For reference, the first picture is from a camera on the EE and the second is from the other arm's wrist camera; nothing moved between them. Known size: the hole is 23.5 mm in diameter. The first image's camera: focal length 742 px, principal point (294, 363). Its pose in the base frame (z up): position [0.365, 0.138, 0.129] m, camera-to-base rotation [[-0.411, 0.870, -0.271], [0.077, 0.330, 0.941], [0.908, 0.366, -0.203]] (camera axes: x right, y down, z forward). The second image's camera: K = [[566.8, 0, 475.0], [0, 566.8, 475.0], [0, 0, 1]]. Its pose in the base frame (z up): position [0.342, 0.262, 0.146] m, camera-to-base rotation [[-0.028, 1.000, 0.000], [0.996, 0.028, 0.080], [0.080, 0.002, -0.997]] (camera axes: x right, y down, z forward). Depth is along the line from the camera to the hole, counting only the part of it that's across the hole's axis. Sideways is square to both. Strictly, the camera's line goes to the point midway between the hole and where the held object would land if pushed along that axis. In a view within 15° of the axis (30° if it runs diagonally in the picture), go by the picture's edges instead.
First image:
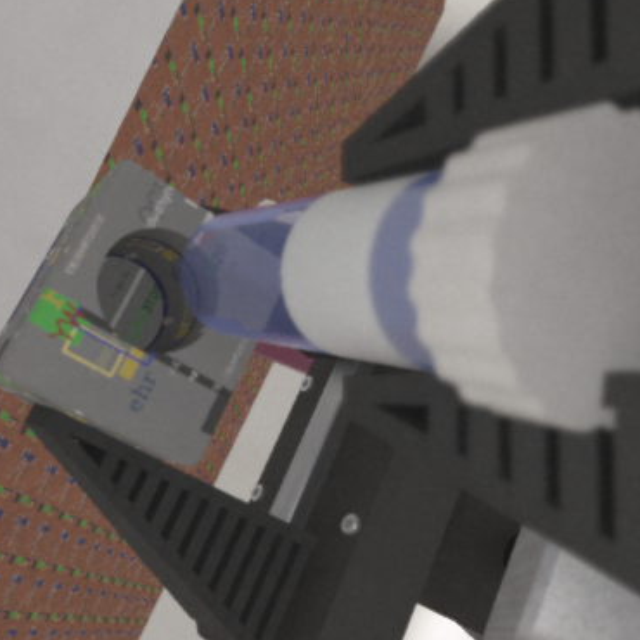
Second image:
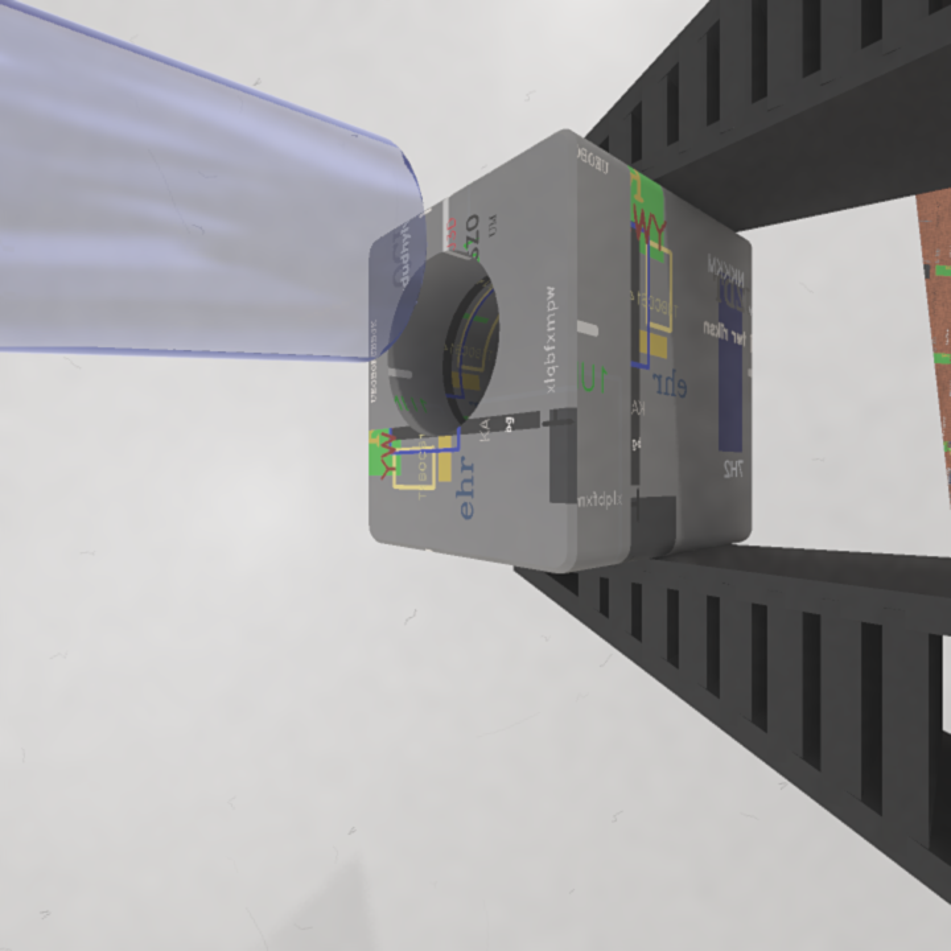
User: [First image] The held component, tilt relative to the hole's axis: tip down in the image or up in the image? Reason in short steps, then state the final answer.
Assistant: Tip at (237, 275)
50 mm back along its center line: (410, 273)
If it were straight, that would be at (410, 216)
The difference has a component of 53.0 px down in the image
At about 8.69 px/mm, that's 53.0 / 8.69 = 6.1 mm
Its back end leans asin(6.1 / 50) = 7° that way, so its tip points up in the image
Answer: Up
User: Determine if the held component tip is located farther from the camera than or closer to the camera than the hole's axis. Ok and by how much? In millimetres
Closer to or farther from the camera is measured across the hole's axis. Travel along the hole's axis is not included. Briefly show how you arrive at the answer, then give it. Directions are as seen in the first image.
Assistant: The first image: tip at (237, 275), hole at (160, 290)
The second image: tip at (365, 255), hole at (436, 345)
Let g be the gap along the axis, d the offset away from the first image's camera, and s the offset downward in the first image
s ≈ 2.0 mm
In the first image it looks 13.4 mm out along the axis: 0.33 g + 0.94 d - 0.02 s = 13.4
In the second image it looks 8.6 mm out along the axis: 0.81 g - 0.25 d - 0.54 s = 8.6
Solving: g = 14.8 mm, d = 9.1 mm
Answer: Farther, 9.1 mm
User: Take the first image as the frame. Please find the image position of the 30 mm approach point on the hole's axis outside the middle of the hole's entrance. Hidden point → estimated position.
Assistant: (221, 267)
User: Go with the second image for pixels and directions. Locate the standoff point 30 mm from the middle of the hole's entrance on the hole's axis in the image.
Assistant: (181, 297)
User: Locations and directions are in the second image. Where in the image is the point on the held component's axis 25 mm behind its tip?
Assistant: (68, 200)
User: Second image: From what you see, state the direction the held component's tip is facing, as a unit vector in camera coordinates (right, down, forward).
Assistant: [0.71, -0.11, 0.70]
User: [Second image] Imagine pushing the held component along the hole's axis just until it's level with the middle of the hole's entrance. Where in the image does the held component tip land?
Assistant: (474, 287)
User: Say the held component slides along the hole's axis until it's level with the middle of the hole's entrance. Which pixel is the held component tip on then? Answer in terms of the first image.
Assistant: (206, 285)
